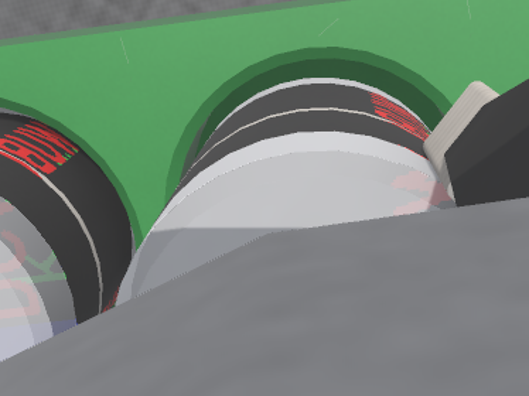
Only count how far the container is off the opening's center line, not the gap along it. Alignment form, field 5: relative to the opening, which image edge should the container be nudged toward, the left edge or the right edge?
Right edge

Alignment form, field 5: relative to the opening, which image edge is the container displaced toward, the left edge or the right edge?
Left edge

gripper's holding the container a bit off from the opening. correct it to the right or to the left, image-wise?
to the right
